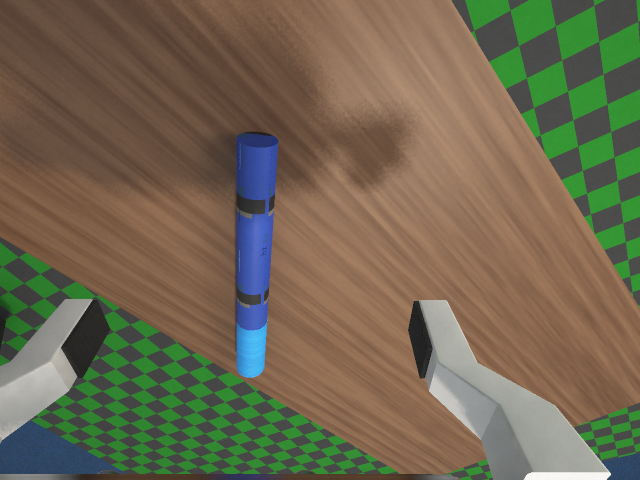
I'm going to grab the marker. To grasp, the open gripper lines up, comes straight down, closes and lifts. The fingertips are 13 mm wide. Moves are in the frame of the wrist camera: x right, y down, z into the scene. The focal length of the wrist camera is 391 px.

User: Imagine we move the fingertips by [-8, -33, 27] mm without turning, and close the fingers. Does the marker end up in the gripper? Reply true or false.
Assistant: false
